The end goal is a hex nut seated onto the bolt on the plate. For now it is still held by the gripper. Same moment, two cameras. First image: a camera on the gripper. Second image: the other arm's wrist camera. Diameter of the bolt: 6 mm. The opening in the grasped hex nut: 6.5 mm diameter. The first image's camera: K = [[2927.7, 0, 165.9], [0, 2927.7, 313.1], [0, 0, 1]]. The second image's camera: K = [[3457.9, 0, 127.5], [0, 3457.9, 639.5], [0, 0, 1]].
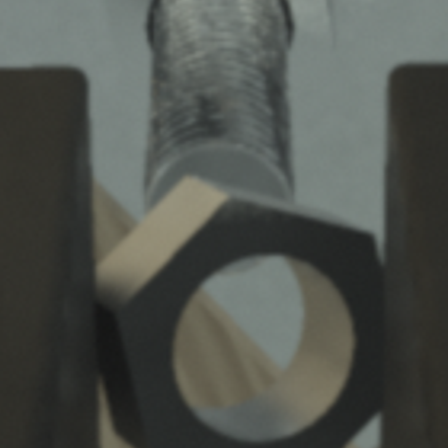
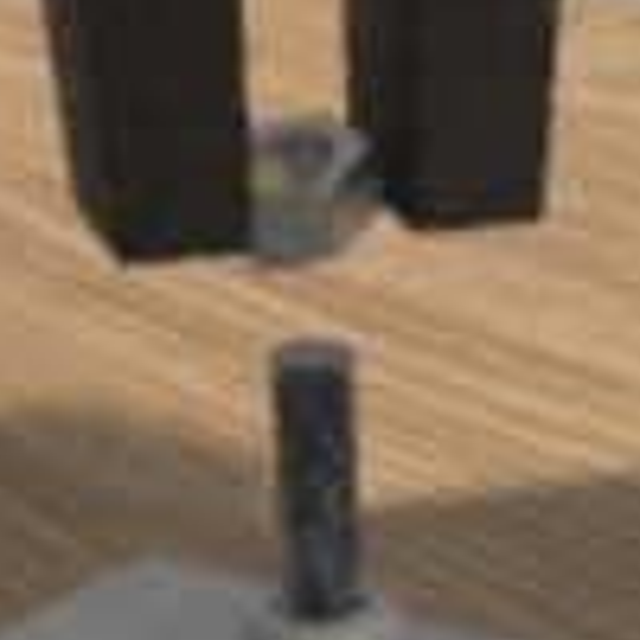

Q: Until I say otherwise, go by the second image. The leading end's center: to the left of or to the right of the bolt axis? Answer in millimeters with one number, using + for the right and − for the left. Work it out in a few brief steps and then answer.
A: Leading end at (306, 223), bolt at (311, 351)
Gap along the axis ≈ 8.8 mm
Pushed straight on, it lands at (311, 351)
Its miss has a component of 0.0 px to the right
Scale that way ≈ 15.13 px/mm
Offset = 0.0 / 15.13 = 0.0 mm
Answer: 0.0
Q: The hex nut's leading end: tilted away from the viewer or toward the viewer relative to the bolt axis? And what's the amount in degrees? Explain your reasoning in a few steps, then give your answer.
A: If it were straight, the hex nut would be seen about 74° from end-on
It's seen about 54° from end-on
Its tail end leans 74 - 54 = 20° toward the viewer, so its leading end points away from the viewer
Answer: away, 20°
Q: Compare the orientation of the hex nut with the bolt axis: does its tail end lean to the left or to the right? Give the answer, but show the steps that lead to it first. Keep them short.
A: Leading end at (306, 223)
10 mm back along its center line: (263, 101)
If it were straight, that would be at (301, 72)
The difference has a component of 38.5 px to the left
At about 15.72 px/mm, that's 38.5 / 15.72 = 2.4 mm
Its tail end leans asin(2.4 / 10) = 14° that way, so its leading end points to the right
Answer: left
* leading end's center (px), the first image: (218, 320)
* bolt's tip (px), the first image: (218, 211)
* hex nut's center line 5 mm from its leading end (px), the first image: (263, 348)
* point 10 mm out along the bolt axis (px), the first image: (218, 336)
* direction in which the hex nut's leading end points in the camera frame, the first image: [-0.29, -0.19, 0.94]
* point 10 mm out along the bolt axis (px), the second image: (306, 205)
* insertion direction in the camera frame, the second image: [0.05, 0.92, 0.39]
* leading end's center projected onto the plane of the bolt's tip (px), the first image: (218, 211)
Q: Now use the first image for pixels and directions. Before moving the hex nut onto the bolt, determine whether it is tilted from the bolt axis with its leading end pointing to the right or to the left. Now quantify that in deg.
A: left, 18°
